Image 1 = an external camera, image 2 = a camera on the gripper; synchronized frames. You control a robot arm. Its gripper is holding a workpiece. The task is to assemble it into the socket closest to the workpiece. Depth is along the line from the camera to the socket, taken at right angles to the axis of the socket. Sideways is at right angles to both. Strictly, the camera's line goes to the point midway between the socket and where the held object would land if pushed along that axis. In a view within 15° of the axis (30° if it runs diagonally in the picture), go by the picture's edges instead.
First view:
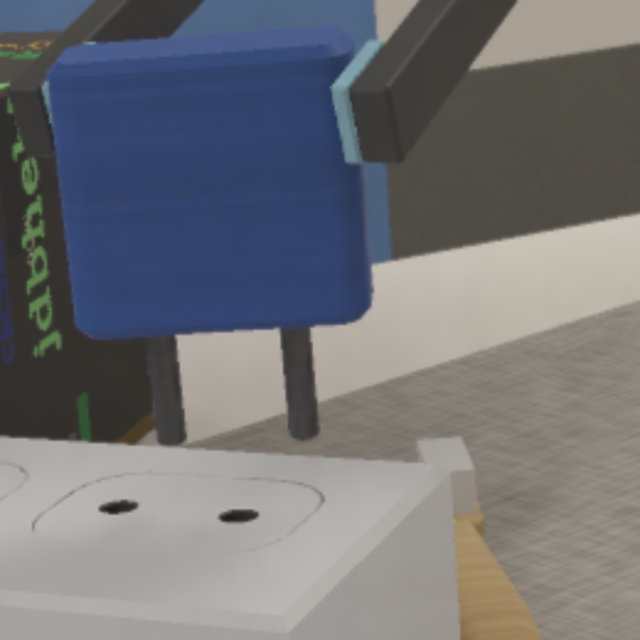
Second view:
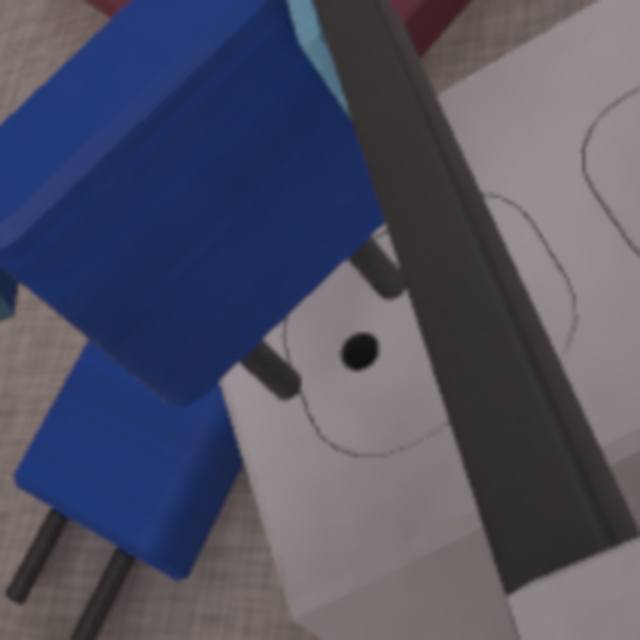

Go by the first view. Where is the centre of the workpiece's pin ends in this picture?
[238, 439]
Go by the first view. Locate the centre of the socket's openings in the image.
[178, 511]
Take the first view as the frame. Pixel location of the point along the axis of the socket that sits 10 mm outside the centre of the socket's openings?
[172, 445]
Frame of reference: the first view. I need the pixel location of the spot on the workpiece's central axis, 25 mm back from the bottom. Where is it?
[221, 271]
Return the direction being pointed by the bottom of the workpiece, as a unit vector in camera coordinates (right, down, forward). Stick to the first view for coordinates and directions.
[0.10, 0.95, 0.29]
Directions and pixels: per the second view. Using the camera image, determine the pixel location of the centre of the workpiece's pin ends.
[341, 337]
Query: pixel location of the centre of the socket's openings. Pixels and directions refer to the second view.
[419, 318]
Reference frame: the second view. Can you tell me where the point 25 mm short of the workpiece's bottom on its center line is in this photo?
[248, 239]
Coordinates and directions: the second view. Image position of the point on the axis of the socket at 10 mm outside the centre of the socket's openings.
[390, 285]
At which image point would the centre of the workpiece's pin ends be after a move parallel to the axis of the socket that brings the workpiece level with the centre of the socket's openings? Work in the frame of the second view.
[373, 369]
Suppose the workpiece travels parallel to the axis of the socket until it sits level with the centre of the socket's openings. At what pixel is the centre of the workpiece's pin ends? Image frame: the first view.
[243, 507]
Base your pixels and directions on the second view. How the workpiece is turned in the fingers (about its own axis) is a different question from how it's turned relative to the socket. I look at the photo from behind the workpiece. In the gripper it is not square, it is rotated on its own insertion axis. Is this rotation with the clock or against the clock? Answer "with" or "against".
against
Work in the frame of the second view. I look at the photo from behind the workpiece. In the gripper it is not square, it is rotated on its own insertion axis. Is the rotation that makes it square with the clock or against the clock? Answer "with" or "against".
with
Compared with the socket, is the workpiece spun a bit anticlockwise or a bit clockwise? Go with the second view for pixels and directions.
anticlockwise
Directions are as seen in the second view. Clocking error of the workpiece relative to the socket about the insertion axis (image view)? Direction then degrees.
CCW 18 deg
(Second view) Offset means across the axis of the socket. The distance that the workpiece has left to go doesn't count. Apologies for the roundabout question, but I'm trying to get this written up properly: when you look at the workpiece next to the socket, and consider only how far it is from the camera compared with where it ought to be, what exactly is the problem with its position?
It's too close to the camera
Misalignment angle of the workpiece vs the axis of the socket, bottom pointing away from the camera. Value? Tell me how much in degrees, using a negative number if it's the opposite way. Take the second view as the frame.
-2
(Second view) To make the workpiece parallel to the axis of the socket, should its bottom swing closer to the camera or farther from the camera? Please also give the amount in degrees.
2° farther
